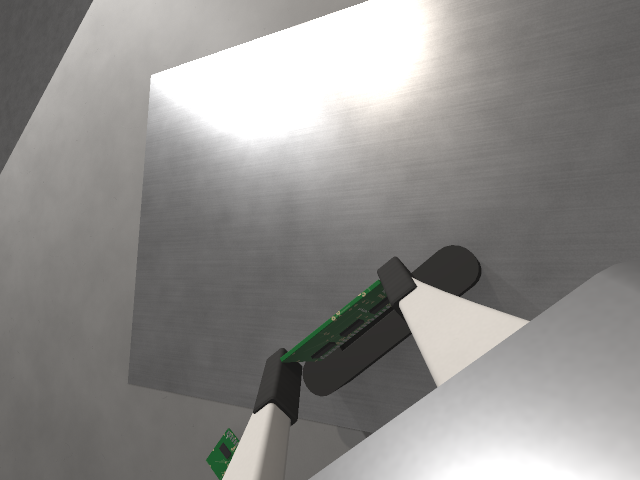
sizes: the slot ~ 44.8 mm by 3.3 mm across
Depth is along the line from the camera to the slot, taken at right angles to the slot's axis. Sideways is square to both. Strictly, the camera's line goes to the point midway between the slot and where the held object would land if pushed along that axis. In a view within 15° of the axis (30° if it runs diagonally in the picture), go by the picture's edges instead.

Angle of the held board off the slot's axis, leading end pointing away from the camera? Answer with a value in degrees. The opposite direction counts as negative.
+3

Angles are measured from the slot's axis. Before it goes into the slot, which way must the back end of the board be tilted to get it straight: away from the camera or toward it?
The back end must be tilted 3° away from the camera.

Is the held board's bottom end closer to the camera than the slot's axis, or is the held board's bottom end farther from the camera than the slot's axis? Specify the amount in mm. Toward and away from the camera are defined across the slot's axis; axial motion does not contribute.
Closer, 11 mm

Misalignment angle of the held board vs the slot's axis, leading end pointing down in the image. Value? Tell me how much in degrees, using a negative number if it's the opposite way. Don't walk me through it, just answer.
+8
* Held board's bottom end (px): [360, 327]
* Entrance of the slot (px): [370, 323]
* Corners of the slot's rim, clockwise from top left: [338, 346], [401, 294], [405, 300], [342, 351]
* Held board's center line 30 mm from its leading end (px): [330, 322]
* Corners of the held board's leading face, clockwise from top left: [319, 357], [400, 293], [403, 297], [321, 360]
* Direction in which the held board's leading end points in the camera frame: [0.42, 0.27, 0.86]
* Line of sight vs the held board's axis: 19°
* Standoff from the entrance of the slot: 46 mm
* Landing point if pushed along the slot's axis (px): [391, 318]
